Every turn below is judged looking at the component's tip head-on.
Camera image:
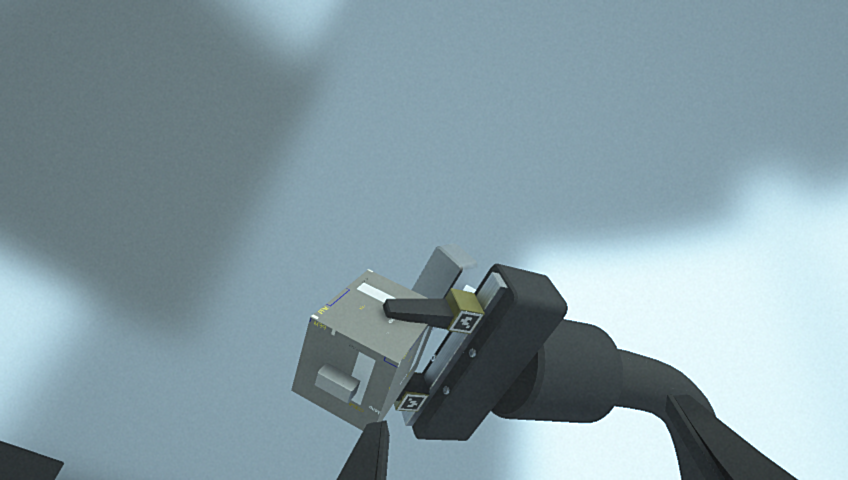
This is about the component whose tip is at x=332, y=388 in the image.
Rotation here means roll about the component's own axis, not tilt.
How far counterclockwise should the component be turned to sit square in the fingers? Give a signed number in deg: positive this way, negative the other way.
-9
